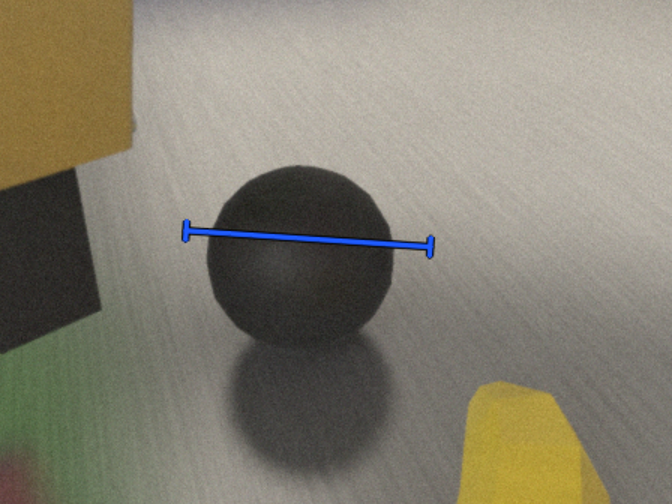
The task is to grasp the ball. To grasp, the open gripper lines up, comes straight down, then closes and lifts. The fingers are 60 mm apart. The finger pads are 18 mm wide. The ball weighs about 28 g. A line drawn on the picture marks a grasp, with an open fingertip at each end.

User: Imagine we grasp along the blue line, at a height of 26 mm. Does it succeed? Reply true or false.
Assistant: true
